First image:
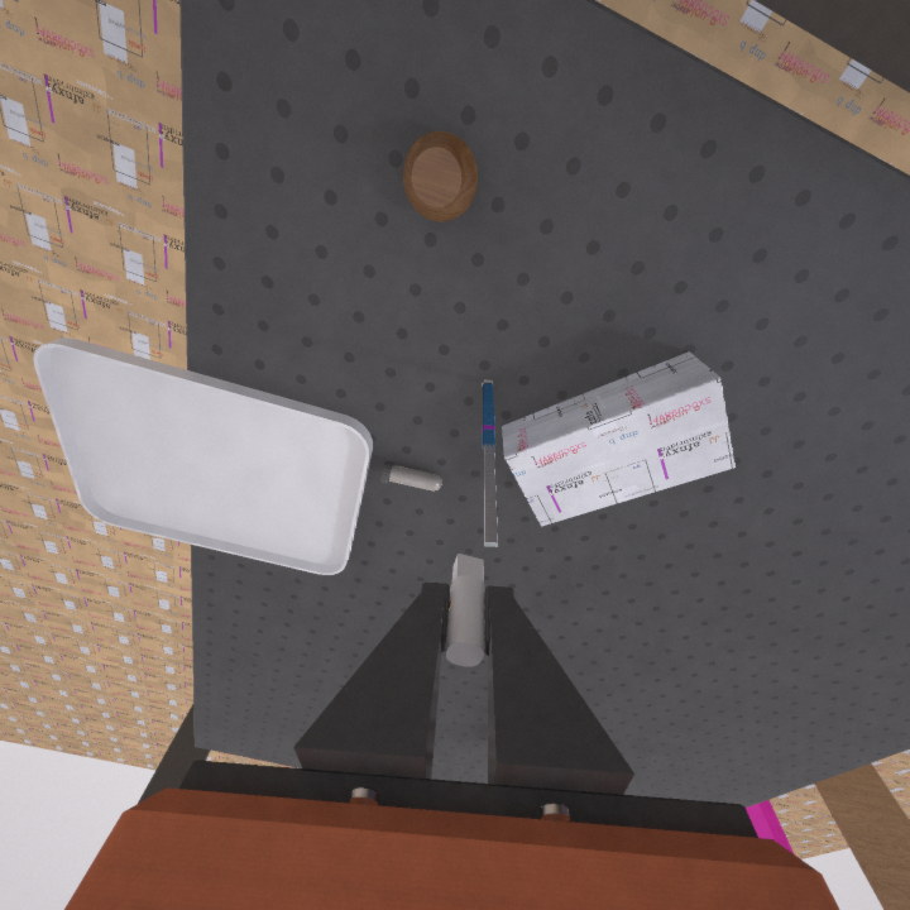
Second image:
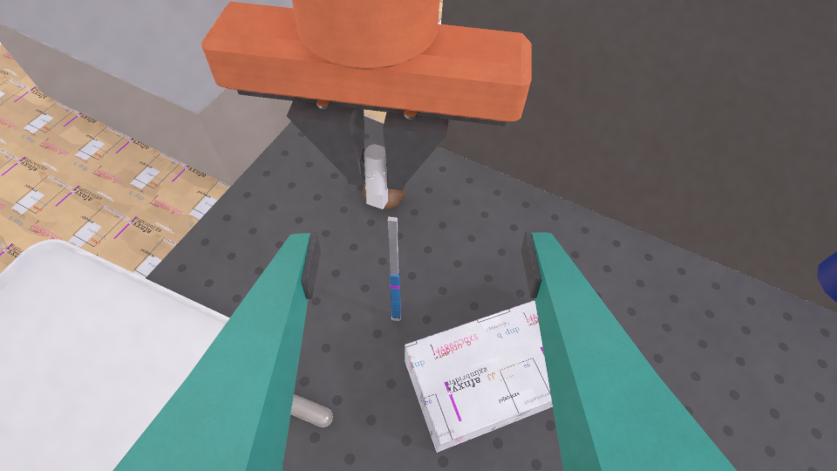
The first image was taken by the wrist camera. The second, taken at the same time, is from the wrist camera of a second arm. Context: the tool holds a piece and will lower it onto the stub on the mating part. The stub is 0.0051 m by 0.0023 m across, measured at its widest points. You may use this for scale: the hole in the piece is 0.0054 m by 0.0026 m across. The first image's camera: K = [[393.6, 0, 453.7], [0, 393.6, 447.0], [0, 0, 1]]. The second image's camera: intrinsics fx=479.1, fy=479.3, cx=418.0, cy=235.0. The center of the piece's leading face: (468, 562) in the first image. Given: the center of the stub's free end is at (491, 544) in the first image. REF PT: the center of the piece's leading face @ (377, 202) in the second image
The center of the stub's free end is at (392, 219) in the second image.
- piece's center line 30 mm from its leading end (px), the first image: (465, 639)
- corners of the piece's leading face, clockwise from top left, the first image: (458, 552), (484, 559), (478, 572), (453, 566)
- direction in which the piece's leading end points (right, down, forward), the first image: [0.06, -0.45, 0.89]
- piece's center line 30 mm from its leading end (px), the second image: (375, 159)
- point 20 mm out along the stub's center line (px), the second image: (391, 196)
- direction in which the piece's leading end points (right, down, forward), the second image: [-0.04, 0.62, 0.79]
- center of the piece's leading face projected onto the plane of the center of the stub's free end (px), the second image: (378, 214)
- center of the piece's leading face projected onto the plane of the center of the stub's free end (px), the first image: (469, 539)

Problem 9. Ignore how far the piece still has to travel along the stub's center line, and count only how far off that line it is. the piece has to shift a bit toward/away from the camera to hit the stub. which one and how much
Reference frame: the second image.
toward, 3.7 mm

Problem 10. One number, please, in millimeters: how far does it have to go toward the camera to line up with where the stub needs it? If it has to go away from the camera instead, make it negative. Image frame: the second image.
+3.7 mm

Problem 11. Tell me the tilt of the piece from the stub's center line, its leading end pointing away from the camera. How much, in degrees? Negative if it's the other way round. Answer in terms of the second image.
-7

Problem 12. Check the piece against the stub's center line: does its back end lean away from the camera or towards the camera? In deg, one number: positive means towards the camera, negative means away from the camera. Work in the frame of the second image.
-7

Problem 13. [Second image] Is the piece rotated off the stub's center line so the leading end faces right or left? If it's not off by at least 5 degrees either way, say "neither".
neither

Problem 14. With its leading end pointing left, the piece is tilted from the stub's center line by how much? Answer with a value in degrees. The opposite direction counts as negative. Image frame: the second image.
2

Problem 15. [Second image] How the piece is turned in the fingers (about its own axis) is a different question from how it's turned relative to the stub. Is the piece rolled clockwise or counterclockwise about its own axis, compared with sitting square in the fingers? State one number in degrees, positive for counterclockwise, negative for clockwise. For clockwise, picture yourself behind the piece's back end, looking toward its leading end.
-15

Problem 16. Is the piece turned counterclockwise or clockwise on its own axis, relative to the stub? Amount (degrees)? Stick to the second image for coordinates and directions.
clockwise, 15 degrees

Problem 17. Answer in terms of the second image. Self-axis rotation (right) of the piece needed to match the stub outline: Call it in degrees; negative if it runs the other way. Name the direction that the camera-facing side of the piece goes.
15

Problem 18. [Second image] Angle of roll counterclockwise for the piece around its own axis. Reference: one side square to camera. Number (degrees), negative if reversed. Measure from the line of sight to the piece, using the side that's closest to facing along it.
-27
